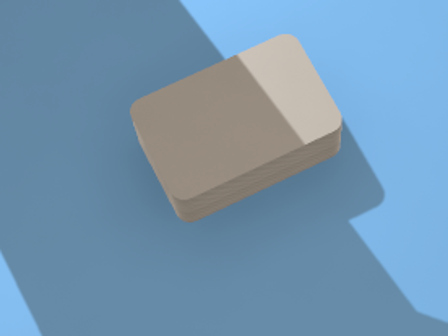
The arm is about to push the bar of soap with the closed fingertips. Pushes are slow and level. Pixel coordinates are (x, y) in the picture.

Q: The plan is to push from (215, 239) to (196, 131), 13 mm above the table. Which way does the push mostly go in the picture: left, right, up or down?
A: up

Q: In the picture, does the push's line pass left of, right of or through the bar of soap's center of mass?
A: Left of it

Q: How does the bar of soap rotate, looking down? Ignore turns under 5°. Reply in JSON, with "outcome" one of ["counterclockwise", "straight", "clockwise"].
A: {"outcome": "clockwise"}
